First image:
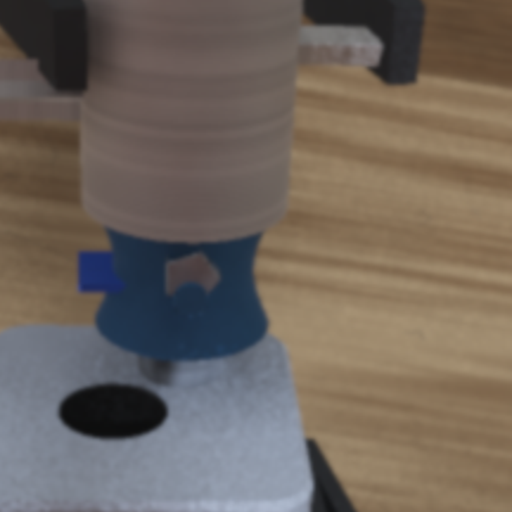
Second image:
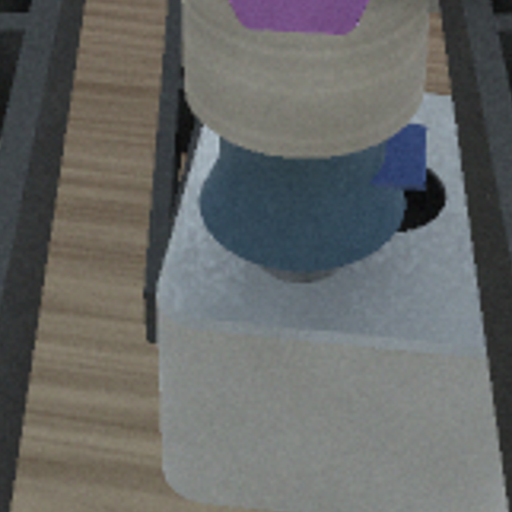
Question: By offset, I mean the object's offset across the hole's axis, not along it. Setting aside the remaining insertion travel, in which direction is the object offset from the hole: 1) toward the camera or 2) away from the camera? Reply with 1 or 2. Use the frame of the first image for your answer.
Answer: 2
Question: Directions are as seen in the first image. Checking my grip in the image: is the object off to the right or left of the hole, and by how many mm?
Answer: Right, 6.9 mm
